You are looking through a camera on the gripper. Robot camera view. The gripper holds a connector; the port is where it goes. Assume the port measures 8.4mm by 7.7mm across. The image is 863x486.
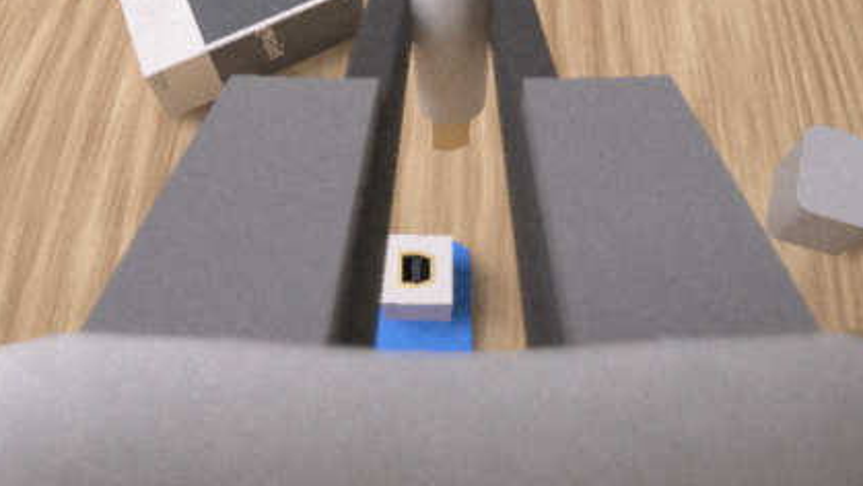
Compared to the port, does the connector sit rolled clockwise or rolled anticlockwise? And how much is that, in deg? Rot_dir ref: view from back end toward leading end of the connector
0 degrees

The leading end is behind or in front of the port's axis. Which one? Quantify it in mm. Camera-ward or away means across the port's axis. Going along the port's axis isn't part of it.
behind, 12 mm

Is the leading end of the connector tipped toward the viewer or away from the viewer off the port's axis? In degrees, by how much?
toward, 7 degrees

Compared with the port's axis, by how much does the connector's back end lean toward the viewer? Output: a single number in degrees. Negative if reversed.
-7

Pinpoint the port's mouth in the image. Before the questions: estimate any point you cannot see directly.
(416, 268)

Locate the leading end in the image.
(451, 134)

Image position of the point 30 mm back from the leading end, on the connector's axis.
(451, 36)

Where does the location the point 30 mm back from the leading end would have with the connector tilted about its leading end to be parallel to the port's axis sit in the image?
(453, 53)

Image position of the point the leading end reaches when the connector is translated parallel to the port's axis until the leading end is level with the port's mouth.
(448, 226)

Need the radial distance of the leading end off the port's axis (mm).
15 mm
